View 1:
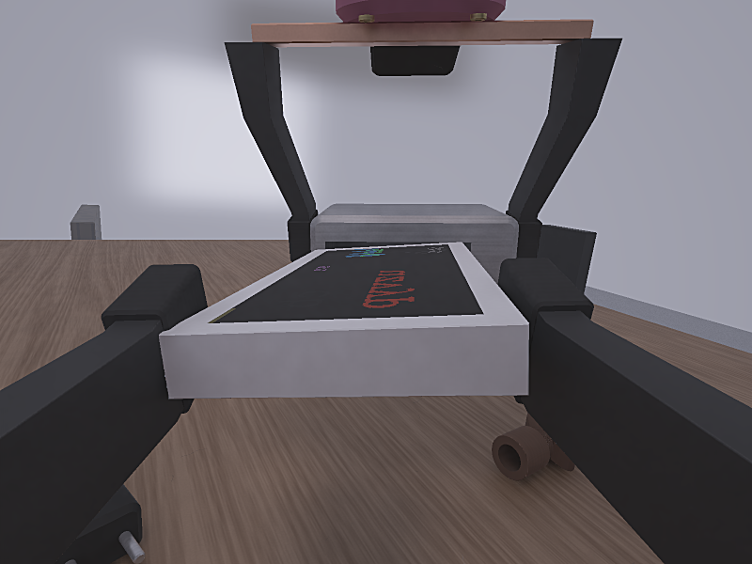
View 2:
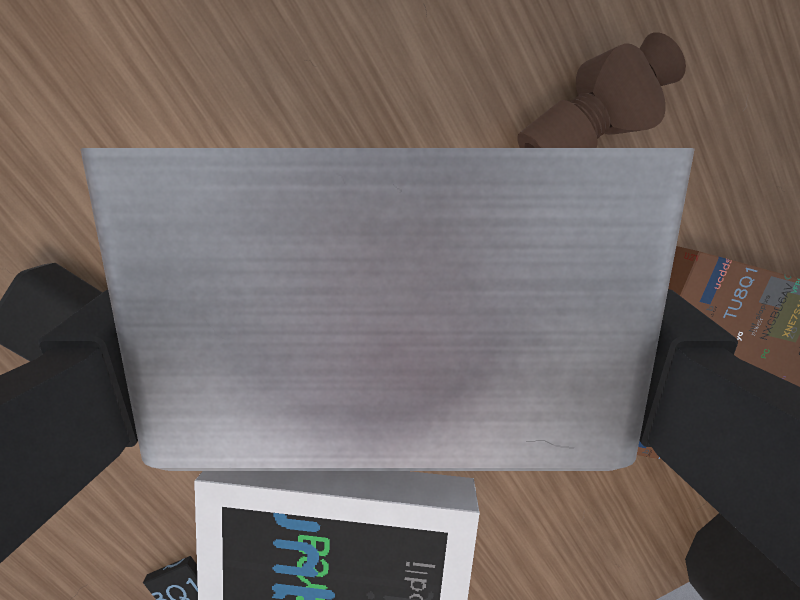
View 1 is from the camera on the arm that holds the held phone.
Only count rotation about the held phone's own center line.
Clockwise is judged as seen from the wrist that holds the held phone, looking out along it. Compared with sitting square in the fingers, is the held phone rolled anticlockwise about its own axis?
Yes
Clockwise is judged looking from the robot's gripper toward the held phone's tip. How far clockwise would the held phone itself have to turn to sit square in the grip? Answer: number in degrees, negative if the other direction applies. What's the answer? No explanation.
3
